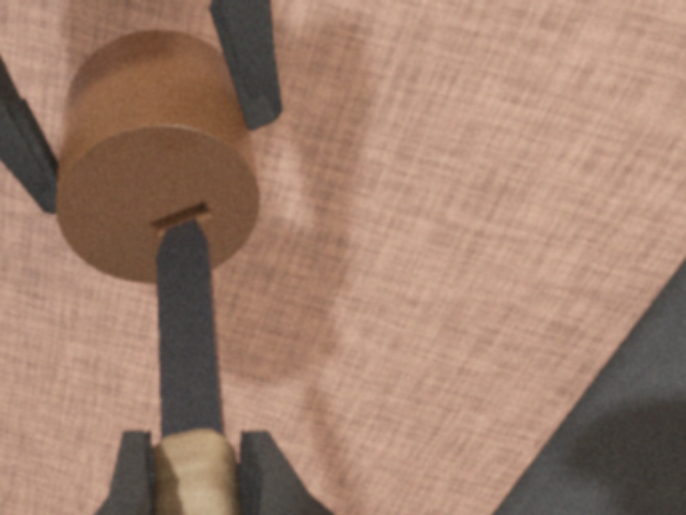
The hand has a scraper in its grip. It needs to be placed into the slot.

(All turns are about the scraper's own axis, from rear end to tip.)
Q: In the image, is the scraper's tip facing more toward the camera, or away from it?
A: away

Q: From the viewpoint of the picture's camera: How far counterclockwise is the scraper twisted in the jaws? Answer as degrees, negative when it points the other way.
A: 27
